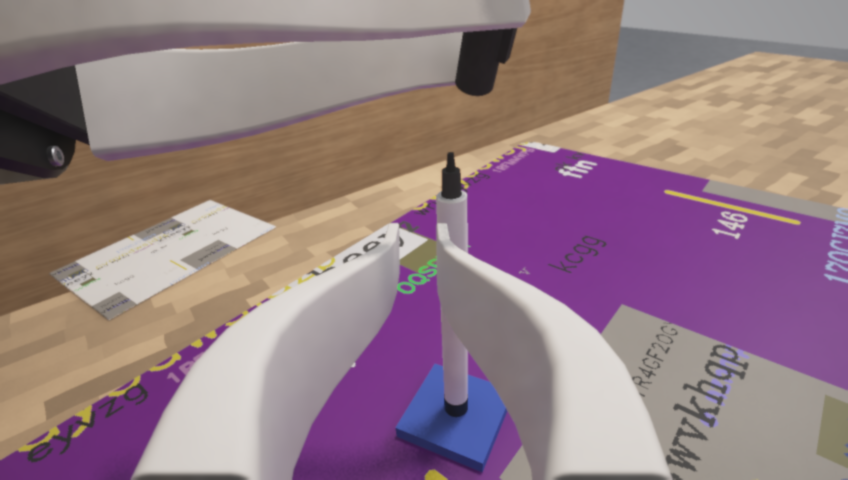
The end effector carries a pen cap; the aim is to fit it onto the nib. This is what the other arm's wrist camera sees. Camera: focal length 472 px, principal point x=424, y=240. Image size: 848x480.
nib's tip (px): x=450, y=153
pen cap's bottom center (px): x=474, y=84
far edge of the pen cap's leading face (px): x=475, y=72
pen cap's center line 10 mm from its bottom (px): x=480, y=54
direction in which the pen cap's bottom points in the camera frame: [-0.08, 0.56, 0.82]
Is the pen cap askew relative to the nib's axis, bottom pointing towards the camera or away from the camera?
away
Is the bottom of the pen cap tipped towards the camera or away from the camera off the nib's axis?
away
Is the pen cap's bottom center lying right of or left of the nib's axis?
right
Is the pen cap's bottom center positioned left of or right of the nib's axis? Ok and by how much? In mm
7 mm right
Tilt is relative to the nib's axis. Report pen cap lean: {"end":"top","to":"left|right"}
{"end":"top","to":"right"}
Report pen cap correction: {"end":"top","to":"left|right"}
{"end":"top","to":"left"}
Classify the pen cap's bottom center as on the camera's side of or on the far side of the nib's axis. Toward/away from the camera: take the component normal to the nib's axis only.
far side
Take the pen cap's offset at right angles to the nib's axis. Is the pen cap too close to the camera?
No.
